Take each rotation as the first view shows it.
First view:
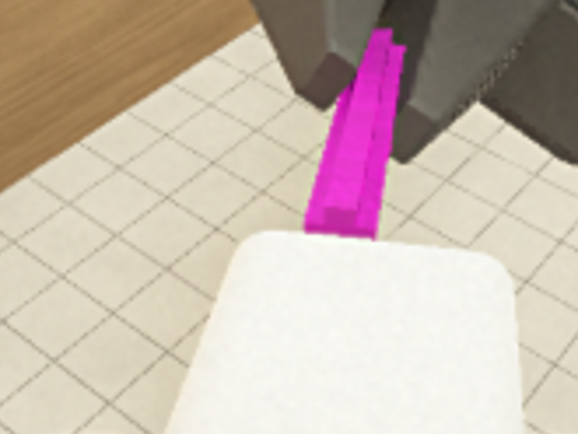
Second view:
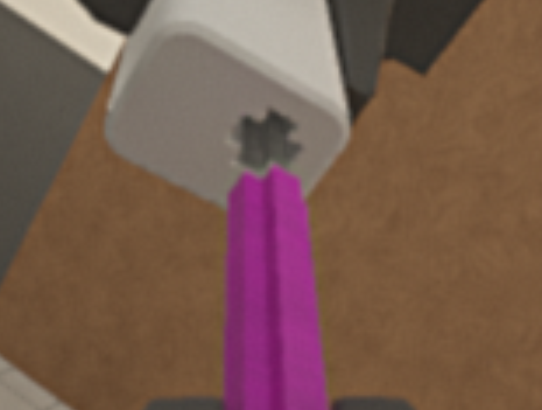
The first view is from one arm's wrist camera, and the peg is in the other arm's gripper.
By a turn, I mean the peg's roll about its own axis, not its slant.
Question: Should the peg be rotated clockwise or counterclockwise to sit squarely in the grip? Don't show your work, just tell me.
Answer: Clockwise

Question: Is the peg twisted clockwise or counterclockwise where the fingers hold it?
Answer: Counterclockwise
